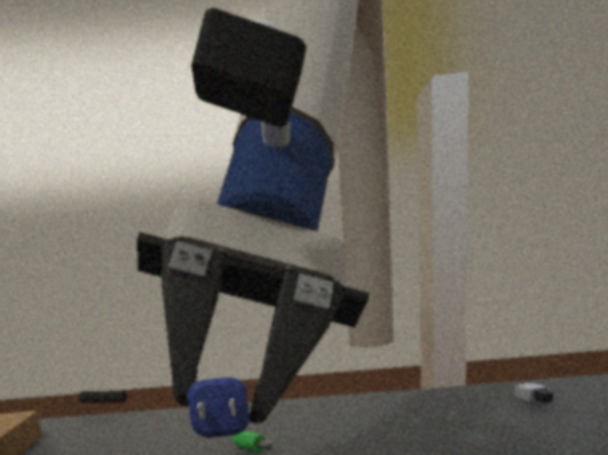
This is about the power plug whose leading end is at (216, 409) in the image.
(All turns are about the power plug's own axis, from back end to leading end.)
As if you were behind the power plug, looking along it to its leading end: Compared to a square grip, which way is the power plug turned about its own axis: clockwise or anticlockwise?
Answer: Clockwise

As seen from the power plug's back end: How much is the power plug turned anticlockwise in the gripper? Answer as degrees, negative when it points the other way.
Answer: -20

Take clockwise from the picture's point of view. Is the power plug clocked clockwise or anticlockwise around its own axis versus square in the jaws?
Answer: Anticlockwise

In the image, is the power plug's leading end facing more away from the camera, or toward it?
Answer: Toward
